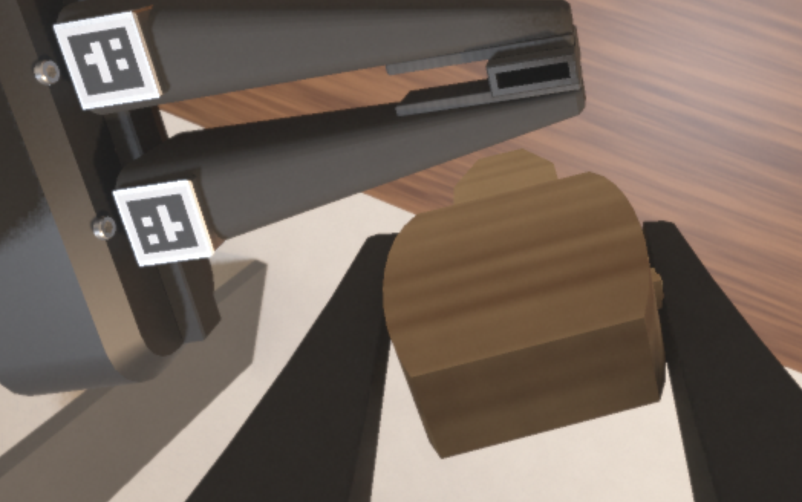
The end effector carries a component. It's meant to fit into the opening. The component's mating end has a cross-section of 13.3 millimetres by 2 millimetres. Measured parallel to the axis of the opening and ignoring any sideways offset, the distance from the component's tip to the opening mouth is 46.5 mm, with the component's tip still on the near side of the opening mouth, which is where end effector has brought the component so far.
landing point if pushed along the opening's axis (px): x=525, y=72
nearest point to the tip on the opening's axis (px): x=511, y=160
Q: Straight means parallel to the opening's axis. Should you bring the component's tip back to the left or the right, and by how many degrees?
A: The right, 12°
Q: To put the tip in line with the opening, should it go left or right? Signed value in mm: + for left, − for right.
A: -1.5
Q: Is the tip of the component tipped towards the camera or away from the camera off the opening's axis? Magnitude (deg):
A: towards, 4°
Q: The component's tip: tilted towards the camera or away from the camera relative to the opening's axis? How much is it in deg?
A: towards, 4°
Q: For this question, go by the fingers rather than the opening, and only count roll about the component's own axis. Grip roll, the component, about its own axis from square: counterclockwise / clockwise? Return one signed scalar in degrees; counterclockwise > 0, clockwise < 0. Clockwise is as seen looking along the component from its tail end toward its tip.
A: +10
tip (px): x=501, y=156
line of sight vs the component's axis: 28°
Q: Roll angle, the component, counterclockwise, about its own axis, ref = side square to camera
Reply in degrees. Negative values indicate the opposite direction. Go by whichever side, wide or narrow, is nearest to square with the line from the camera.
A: +4
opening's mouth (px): x=532, y=75
